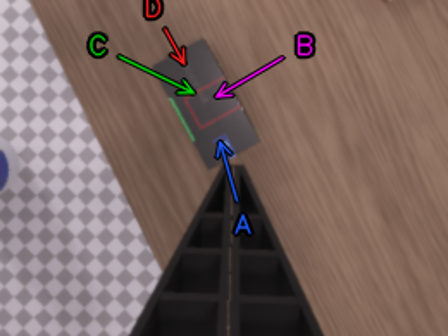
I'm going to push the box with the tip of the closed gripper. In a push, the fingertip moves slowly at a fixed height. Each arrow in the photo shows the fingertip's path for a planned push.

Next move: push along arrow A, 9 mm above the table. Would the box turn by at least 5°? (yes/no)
no
